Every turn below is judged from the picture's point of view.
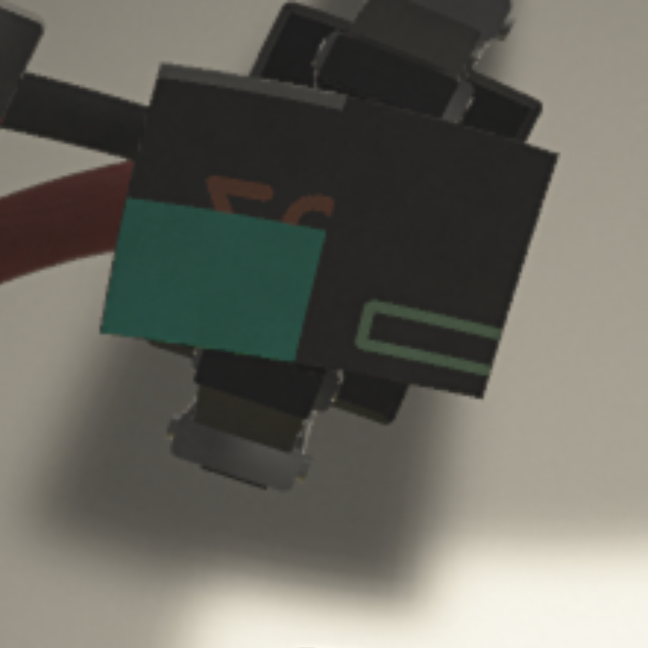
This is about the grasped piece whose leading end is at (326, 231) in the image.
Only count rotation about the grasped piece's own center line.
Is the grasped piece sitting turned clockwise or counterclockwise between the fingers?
counterclockwise

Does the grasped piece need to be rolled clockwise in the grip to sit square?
yes
